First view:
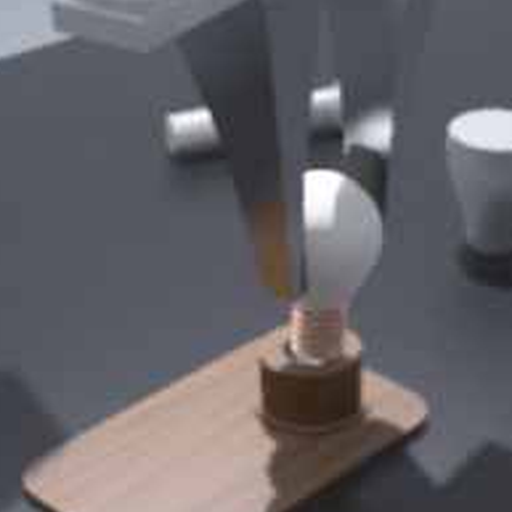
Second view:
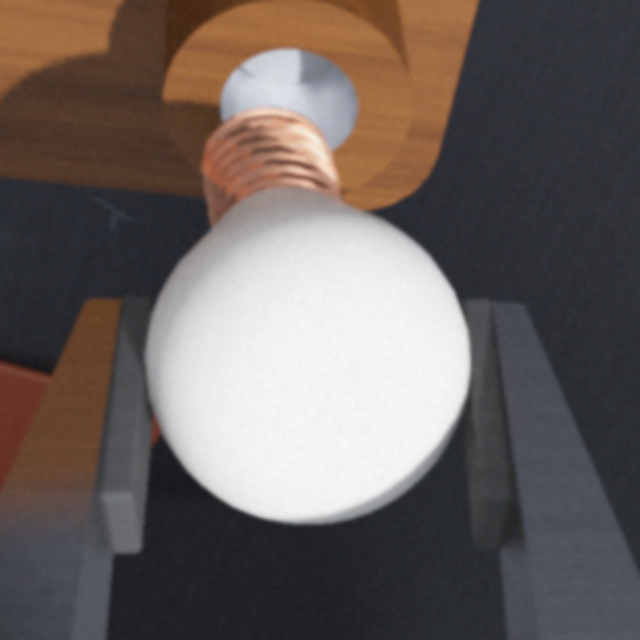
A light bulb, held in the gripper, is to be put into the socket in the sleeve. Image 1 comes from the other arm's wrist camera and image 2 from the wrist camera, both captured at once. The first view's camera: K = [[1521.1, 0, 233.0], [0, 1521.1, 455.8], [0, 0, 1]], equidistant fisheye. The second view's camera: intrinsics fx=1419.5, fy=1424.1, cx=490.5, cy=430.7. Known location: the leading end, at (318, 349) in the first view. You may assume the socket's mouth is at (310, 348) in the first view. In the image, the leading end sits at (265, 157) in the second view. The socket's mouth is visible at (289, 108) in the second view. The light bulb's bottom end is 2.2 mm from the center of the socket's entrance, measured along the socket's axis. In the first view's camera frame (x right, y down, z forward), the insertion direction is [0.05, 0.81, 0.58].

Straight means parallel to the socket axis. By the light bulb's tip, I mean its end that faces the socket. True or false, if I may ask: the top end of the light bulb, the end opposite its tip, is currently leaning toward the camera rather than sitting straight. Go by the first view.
False

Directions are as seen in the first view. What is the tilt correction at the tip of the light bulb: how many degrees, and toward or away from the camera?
6° away from the camera

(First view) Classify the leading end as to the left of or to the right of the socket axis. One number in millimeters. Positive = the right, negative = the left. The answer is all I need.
1.8

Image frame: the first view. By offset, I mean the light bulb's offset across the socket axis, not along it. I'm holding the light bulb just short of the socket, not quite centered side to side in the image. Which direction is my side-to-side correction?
Leftward.

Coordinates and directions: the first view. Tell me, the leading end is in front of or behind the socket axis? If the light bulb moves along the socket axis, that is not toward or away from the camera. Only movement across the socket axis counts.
In front

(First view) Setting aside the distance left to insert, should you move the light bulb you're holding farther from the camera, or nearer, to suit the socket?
Farther
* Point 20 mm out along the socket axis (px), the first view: (308, 268)
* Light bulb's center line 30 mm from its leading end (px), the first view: (321, 220)
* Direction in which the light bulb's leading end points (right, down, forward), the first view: [0.01, 0.86, 0.50]
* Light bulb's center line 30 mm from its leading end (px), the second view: (315, 389)
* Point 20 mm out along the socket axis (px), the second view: (299, 256)
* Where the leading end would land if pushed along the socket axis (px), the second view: (265, 142)
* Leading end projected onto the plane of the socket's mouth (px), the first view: (318, 358)

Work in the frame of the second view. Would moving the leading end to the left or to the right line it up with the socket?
Right
